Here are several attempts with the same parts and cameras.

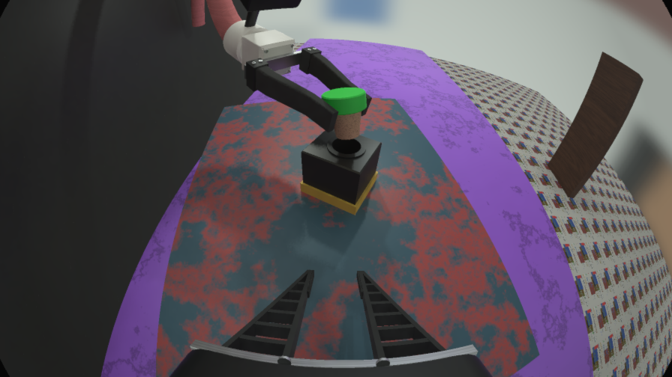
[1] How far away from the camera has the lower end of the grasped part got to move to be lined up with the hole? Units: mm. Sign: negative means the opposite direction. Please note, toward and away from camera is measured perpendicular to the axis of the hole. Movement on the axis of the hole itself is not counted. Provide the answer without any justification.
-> 0

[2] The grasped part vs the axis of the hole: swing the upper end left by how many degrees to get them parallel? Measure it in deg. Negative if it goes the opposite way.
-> -10

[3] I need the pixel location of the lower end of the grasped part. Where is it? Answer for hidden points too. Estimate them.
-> (347, 134)

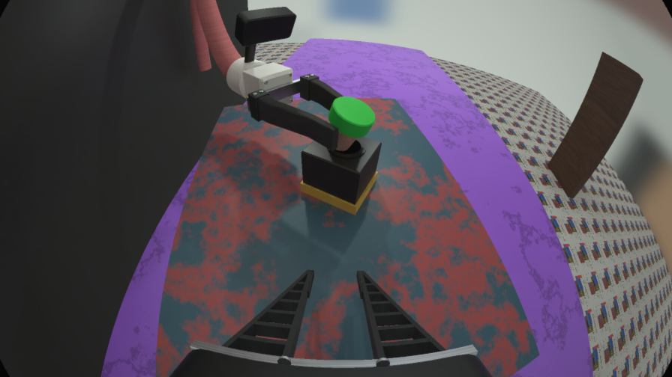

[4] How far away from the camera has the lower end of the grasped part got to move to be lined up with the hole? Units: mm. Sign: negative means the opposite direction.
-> 1

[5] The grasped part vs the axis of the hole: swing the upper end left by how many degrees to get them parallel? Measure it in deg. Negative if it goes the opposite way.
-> 17

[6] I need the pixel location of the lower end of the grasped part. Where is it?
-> (338, 142)

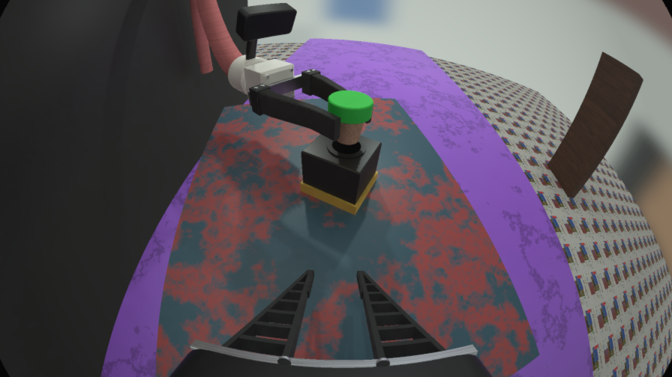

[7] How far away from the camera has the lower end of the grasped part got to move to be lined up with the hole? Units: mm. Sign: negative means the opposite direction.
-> 0

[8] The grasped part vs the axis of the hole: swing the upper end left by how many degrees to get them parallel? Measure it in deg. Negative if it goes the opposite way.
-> 0

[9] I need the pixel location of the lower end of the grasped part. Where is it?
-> (347, 137)

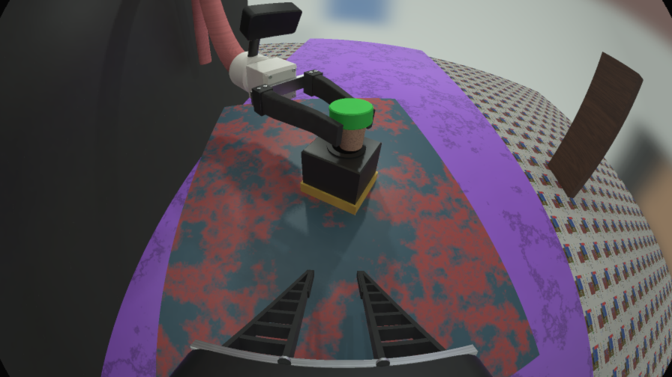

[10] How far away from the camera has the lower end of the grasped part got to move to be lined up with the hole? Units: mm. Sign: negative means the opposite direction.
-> 1

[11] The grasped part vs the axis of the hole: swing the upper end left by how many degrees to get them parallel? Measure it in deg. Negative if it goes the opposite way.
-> -5

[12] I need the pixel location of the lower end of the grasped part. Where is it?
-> (350, 144)

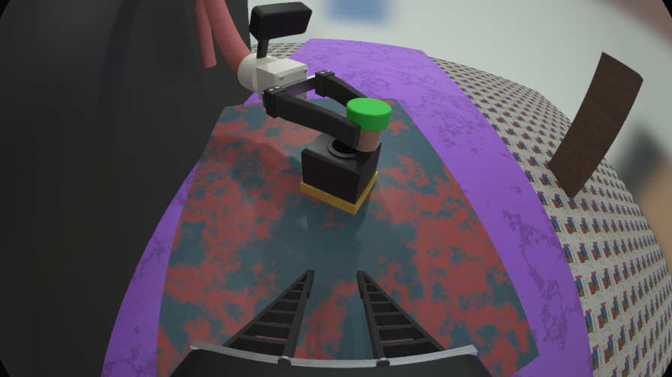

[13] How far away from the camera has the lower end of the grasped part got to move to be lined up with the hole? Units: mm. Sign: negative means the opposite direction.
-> 3

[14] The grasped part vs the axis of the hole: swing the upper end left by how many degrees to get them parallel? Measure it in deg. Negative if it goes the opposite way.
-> -1

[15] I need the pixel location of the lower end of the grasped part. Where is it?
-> (364, 145)

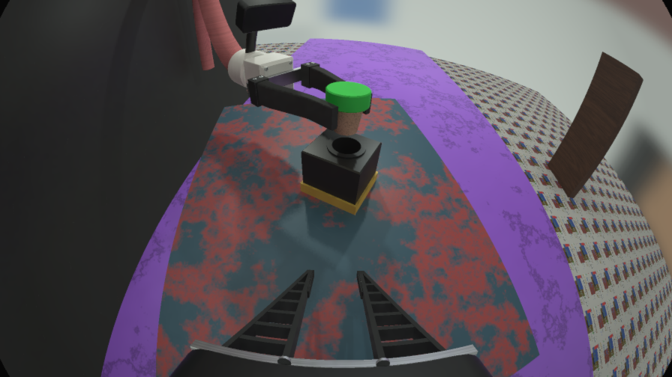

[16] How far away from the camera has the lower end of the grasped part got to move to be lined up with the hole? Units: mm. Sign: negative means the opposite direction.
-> -2

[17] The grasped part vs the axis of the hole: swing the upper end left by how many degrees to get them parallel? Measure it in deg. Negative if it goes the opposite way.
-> 0

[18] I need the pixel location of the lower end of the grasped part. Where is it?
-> (345, 129)

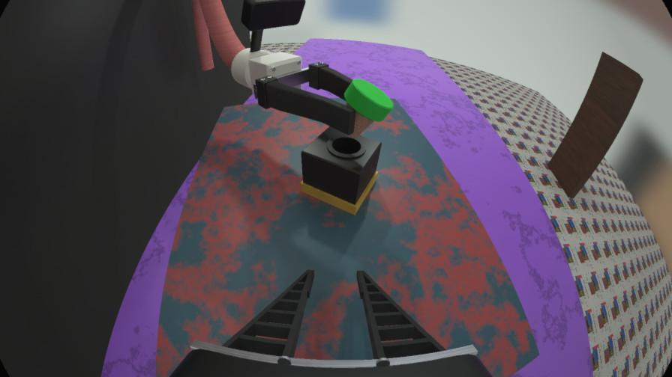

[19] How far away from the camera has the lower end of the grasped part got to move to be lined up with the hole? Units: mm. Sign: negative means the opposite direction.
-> 10

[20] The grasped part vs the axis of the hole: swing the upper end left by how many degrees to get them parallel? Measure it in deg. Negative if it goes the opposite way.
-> 26

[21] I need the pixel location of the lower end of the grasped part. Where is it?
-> (347, 129)

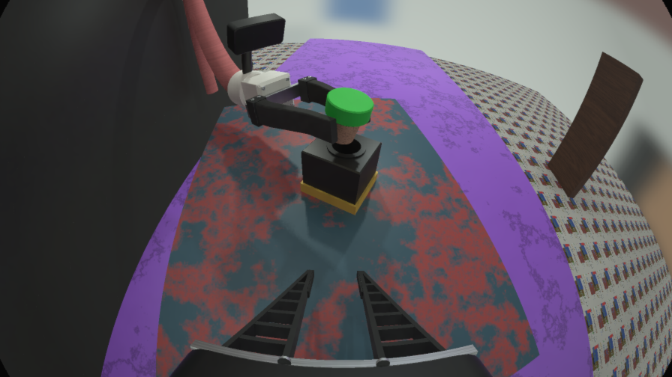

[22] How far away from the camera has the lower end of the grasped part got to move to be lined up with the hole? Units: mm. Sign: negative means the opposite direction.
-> 5

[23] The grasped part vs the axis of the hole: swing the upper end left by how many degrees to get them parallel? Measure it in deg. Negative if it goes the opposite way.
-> 7

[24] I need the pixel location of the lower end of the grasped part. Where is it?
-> (341, 136)
